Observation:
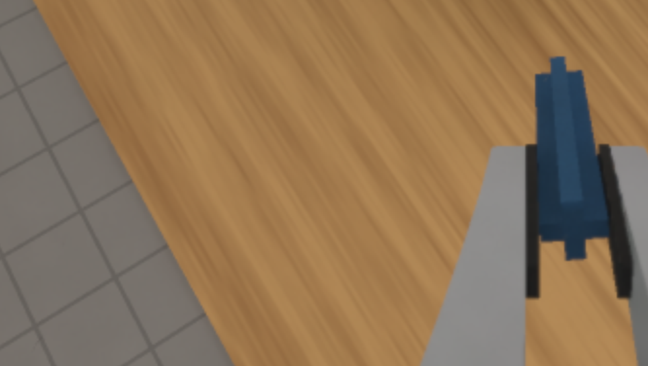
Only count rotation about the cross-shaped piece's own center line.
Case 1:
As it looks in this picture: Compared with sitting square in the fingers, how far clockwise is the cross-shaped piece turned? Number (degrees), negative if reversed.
-5

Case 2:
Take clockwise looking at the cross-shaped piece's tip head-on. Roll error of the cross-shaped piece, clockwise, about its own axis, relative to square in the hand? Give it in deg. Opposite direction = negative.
5

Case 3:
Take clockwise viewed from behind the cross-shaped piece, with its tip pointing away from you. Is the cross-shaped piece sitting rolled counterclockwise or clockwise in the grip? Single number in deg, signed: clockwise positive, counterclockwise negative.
-5
